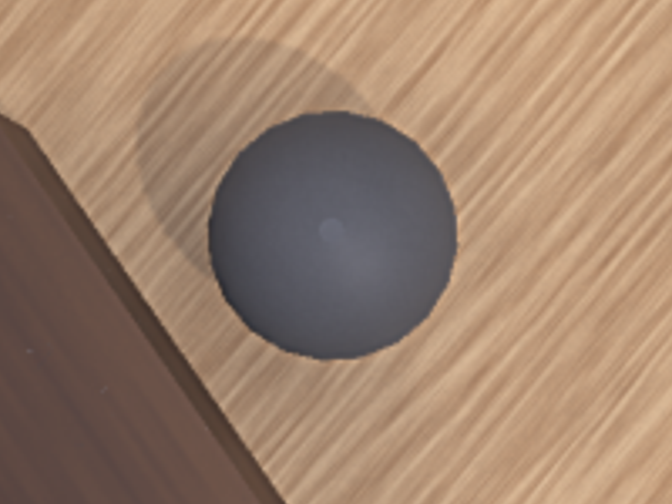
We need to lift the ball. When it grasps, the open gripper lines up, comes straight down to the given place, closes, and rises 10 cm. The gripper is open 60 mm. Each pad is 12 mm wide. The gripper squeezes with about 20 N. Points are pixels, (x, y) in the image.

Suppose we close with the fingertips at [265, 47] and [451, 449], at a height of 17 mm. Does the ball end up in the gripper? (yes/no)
yes
